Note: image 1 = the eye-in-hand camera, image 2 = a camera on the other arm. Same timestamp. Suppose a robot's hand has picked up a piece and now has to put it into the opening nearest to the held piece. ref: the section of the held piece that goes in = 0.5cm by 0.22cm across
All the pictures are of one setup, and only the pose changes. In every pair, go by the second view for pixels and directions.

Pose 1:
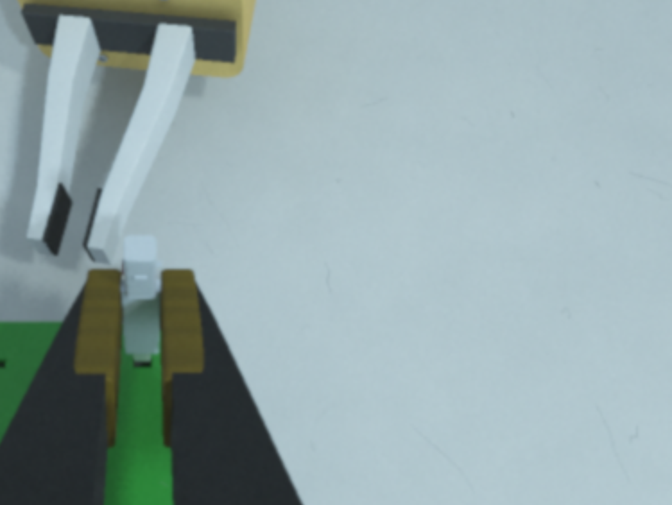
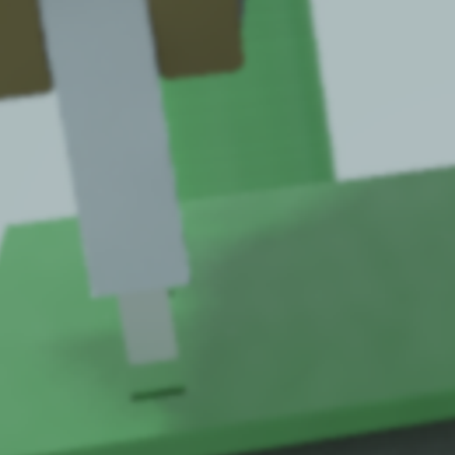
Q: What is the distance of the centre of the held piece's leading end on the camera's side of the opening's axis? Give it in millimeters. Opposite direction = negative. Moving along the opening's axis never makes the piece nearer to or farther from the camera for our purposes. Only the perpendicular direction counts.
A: 0.0
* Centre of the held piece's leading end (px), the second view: (153, 359)
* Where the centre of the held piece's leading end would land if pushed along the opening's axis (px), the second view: (159, 393)

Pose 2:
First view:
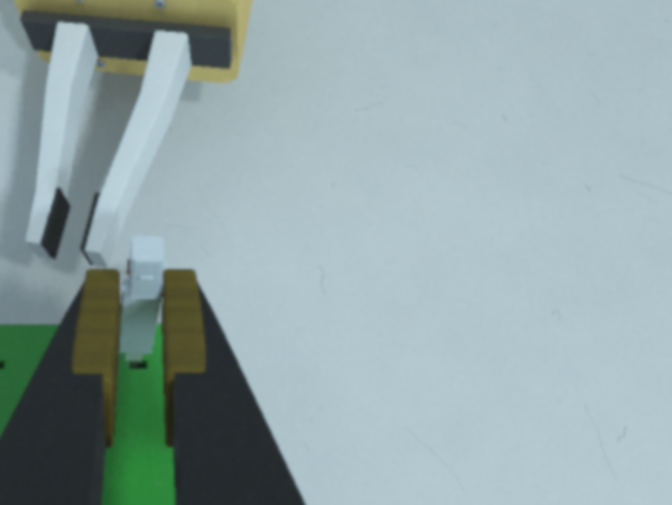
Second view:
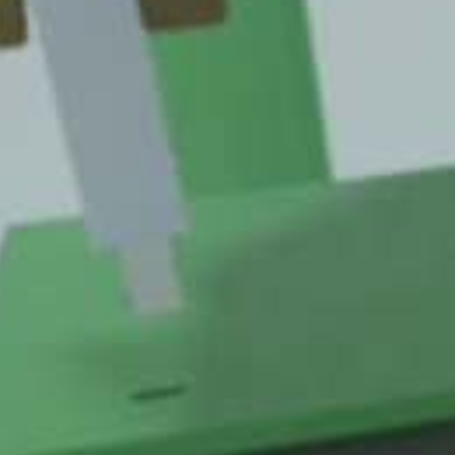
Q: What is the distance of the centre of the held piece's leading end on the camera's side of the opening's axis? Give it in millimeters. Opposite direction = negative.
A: -1.3
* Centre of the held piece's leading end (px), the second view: (159, 309)
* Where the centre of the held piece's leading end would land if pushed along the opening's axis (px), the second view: (172, 387)

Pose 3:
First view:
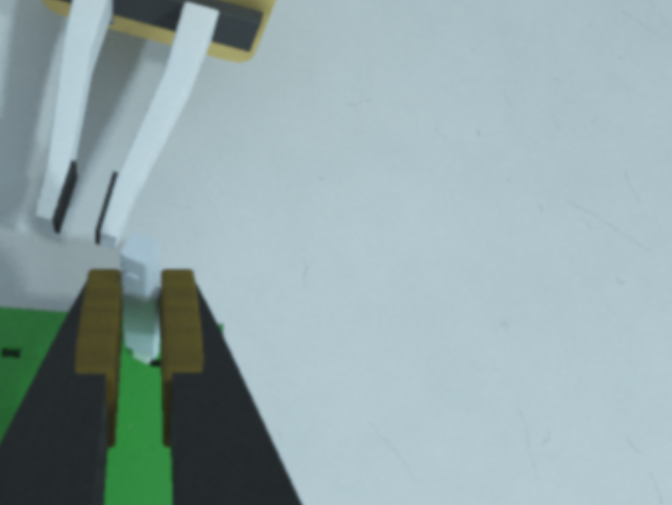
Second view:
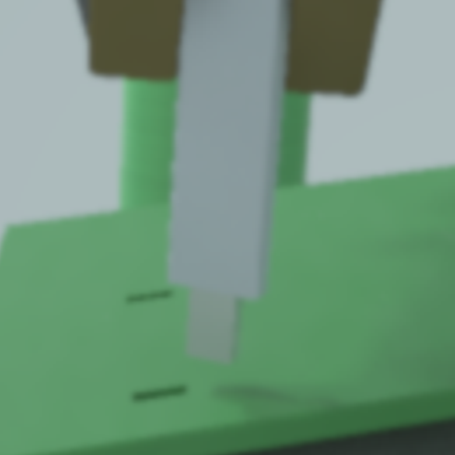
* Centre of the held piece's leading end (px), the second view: (212, 356)
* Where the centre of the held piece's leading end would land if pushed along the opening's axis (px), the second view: (216, 384)

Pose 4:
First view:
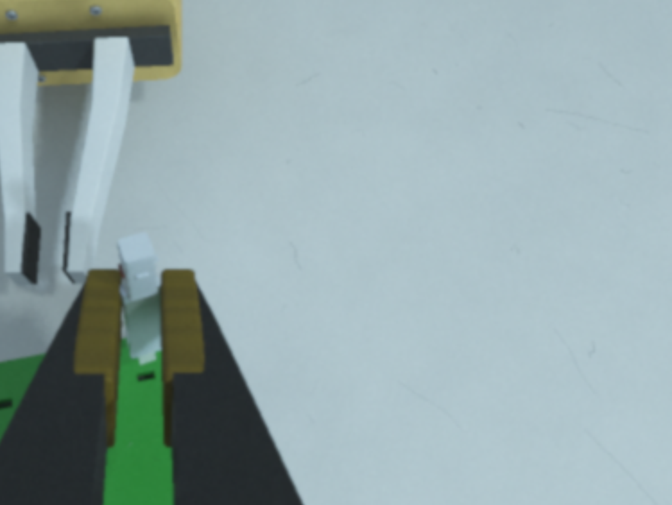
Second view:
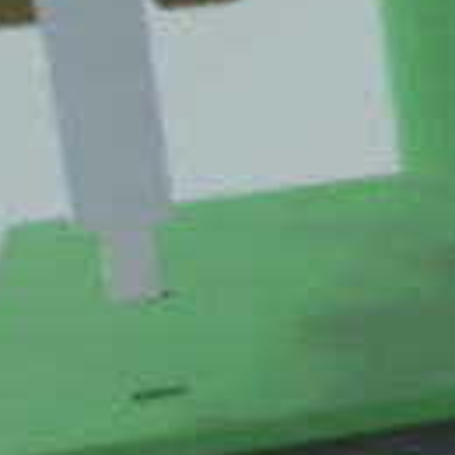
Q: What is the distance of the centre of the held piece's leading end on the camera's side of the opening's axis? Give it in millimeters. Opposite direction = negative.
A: +1.2
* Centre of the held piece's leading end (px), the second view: (135, 297)
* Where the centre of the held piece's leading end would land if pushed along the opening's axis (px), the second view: (152, 397)

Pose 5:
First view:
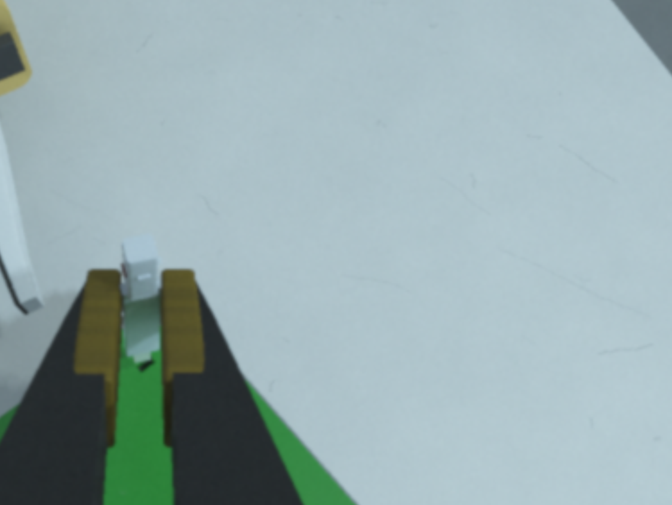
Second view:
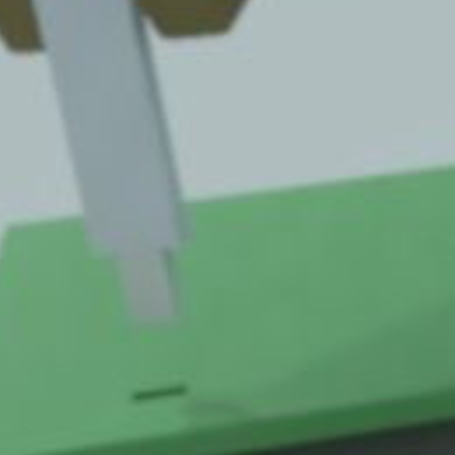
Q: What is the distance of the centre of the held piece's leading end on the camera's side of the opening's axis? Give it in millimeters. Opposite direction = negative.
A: -0.3
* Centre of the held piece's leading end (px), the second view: (158, 319)
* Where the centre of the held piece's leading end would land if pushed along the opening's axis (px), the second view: (170, 390)
